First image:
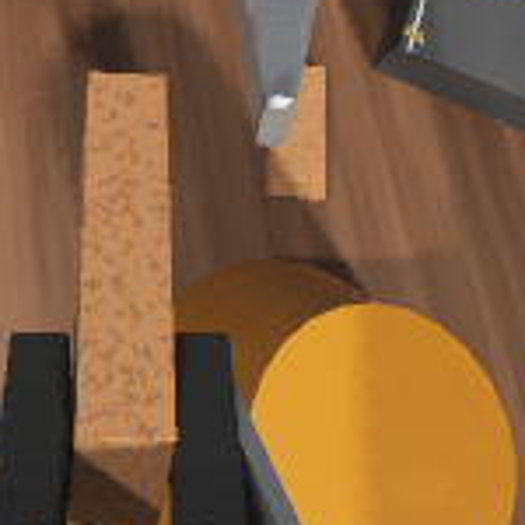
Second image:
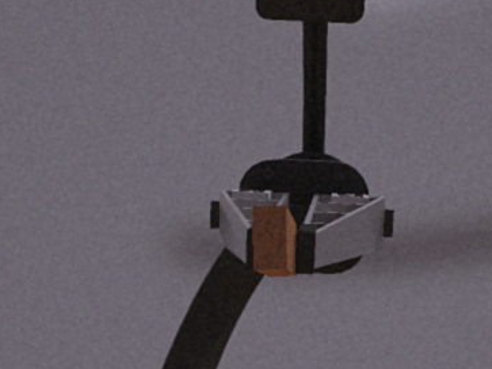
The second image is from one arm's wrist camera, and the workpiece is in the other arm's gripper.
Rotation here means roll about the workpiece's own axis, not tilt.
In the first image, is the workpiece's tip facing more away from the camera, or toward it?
Away

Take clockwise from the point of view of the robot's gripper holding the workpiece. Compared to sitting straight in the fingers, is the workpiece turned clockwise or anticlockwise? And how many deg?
4.1° clockwise
